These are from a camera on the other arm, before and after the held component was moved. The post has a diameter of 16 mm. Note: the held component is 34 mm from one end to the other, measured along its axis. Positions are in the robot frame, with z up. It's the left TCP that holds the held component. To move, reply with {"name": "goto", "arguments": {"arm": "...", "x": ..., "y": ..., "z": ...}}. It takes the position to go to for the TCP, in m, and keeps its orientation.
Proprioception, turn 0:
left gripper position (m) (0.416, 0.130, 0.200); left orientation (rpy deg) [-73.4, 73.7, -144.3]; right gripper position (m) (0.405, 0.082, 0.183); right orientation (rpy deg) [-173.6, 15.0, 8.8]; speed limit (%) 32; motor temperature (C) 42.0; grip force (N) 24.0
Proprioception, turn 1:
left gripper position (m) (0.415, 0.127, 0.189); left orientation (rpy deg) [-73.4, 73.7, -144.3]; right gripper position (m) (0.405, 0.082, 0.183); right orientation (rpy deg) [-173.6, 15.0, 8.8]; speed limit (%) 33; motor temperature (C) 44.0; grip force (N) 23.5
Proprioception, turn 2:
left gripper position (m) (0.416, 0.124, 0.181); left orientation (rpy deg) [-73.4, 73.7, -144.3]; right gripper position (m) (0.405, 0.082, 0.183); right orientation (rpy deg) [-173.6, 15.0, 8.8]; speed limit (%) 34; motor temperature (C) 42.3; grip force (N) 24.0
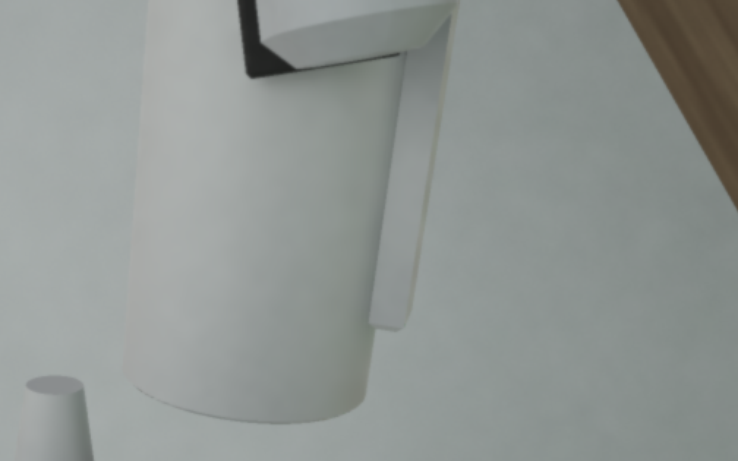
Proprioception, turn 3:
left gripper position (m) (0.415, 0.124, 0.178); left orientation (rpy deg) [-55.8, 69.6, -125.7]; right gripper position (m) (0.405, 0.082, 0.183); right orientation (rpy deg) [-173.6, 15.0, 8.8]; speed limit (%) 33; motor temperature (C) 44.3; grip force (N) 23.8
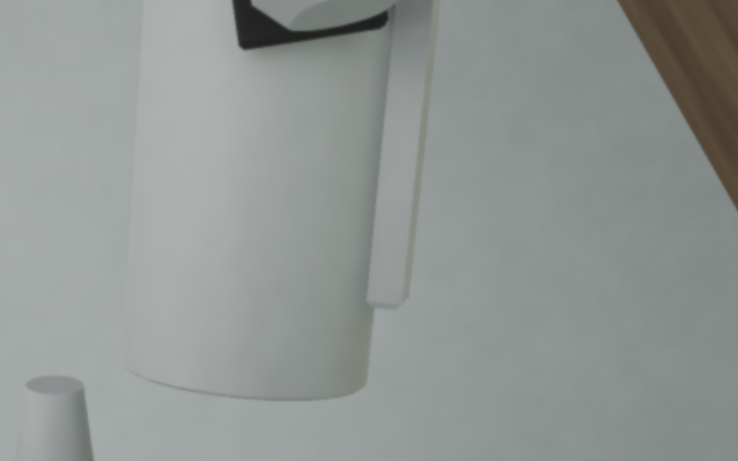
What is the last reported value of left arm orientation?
[-55.8, 69.6, -125.7]
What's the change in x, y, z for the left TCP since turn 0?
(-0.001, -0.006, -0.022)
